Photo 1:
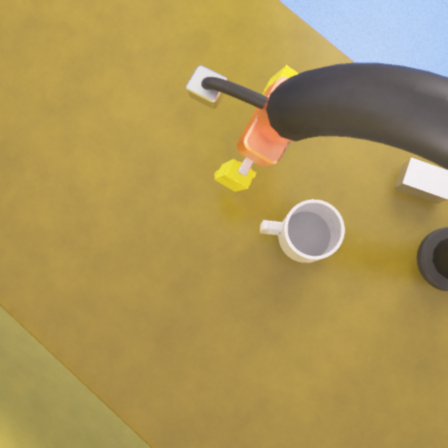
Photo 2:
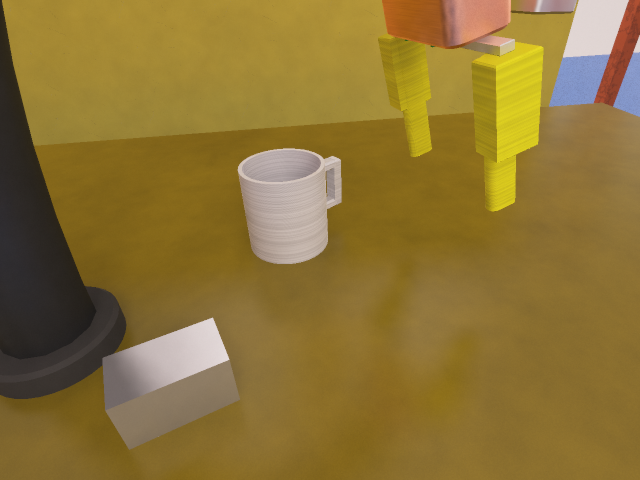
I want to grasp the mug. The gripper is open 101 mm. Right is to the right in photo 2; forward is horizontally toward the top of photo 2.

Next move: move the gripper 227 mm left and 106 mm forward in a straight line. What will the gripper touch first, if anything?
The mug
